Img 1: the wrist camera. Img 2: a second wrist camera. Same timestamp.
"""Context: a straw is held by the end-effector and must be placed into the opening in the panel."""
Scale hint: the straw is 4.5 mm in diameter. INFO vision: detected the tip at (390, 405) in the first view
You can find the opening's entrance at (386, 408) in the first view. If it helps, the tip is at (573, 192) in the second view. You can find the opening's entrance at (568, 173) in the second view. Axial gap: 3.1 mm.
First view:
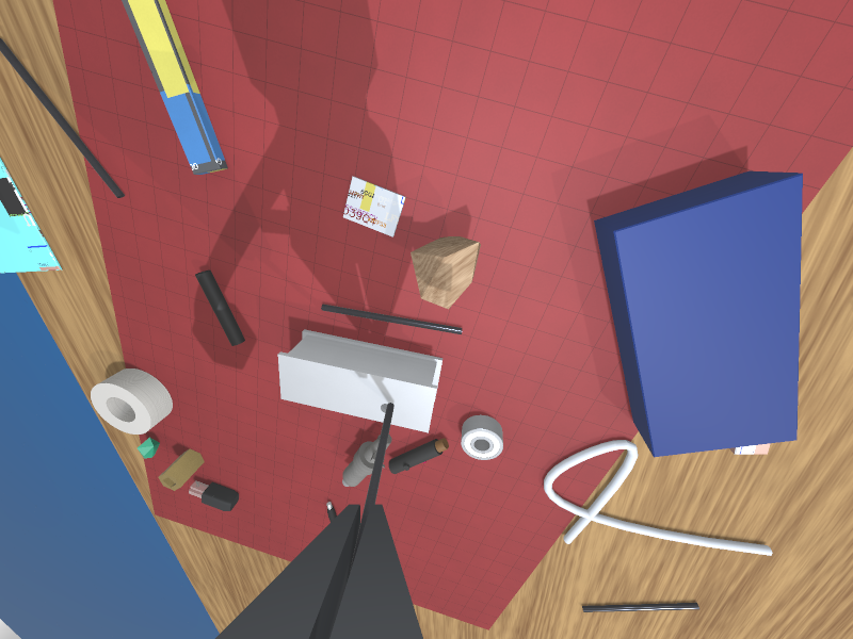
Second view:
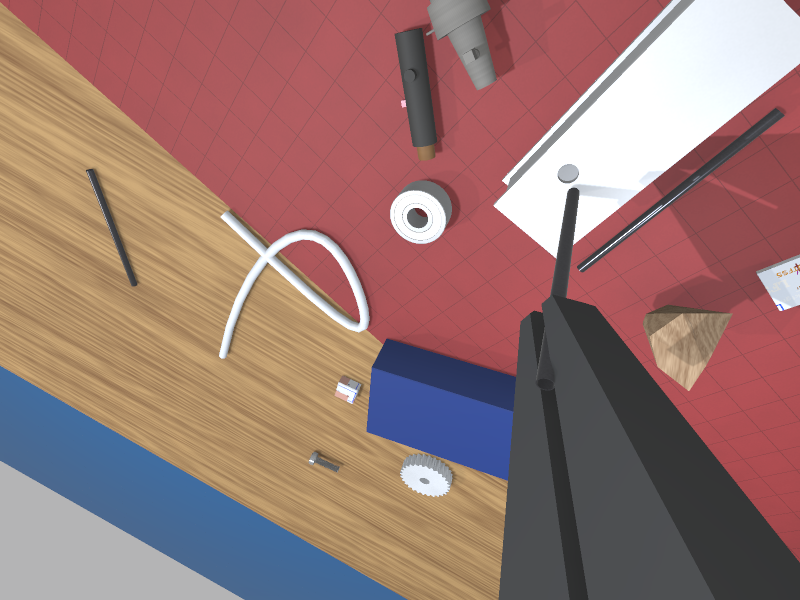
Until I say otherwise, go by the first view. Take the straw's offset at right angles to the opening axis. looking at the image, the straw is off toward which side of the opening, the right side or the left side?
the right side
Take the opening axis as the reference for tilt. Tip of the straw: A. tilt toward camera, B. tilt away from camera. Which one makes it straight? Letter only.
A
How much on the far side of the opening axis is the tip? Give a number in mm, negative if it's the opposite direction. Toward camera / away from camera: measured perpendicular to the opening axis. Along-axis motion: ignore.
-6.7
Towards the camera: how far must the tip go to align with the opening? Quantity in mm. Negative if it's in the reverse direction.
-6.7
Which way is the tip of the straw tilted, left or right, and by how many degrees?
Left, 6.3 degrees
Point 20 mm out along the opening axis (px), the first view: (376, 432)
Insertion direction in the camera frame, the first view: [0.16, -0.40, 0.90]
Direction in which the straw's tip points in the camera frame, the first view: [0.04, -0.40, 0.92]
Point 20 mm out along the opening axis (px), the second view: (567, 193)
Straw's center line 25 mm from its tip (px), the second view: (568, 226)
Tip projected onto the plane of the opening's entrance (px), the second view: (573, 189)
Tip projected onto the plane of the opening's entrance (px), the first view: (392, 402)
